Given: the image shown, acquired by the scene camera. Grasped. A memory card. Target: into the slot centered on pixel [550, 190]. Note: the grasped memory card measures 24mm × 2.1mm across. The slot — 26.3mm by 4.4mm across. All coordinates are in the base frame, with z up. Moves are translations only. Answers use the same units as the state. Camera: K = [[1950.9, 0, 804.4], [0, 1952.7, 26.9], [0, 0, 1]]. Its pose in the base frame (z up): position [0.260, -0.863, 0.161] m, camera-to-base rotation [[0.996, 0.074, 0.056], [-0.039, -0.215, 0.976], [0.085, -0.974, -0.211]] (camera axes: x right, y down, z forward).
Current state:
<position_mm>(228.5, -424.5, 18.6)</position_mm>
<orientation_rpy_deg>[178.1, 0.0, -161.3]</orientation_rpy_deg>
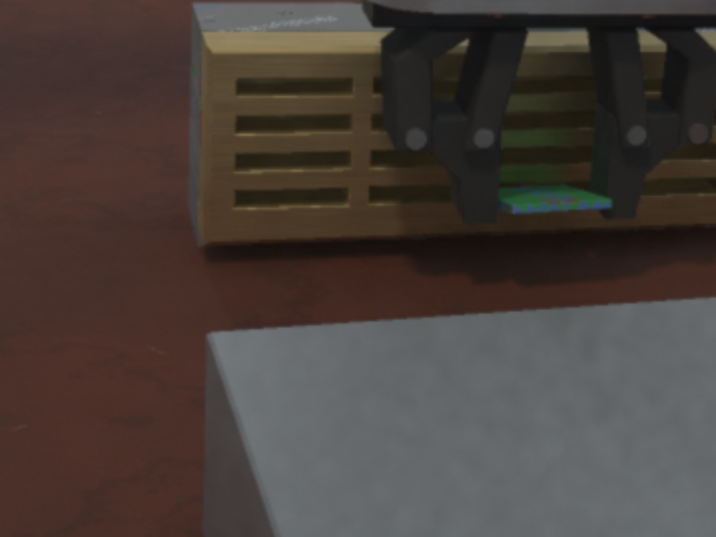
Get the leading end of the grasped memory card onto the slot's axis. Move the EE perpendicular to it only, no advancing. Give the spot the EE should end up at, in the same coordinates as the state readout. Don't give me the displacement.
(236.8, -421.7, 18.1)
